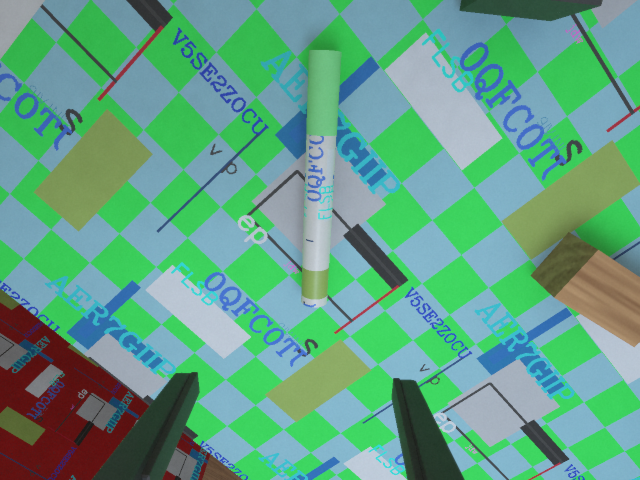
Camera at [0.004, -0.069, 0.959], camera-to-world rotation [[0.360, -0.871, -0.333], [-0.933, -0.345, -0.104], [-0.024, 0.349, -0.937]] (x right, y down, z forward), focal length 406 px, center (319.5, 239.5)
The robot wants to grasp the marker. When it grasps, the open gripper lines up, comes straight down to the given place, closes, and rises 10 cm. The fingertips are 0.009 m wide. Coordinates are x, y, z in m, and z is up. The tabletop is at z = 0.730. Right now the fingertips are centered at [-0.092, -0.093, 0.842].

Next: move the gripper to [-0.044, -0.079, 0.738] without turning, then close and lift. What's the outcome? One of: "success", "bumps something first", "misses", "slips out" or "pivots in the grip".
success
